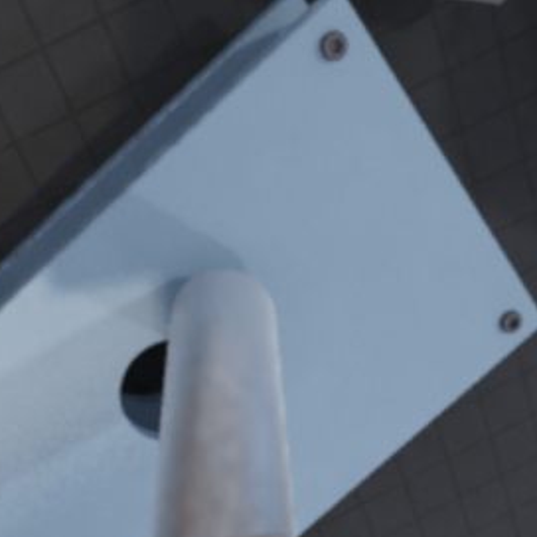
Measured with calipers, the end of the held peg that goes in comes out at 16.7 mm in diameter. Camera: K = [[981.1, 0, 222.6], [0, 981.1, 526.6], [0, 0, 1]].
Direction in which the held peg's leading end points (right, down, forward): [0.00, -0.61, 0.80]
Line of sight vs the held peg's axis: 25 deg
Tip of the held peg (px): (223, 318)
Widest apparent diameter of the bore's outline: 108 px
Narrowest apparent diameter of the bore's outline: 99 px
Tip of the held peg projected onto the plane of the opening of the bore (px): (216, 311)
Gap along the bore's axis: 4 mm

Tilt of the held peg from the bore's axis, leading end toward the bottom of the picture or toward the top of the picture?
Up

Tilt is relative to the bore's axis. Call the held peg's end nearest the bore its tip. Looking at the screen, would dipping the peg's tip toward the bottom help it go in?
Yes

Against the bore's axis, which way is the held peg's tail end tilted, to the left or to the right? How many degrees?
Left, 16 deg
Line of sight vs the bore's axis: 24 deg

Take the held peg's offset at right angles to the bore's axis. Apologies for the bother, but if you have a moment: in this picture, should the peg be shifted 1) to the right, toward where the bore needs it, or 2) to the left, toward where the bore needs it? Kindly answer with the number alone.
2
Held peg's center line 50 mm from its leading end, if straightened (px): (338, 437)

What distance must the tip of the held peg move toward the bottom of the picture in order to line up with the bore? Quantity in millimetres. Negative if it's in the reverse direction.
13

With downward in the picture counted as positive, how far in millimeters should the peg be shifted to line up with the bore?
+13 mm
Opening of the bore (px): (173, 391)
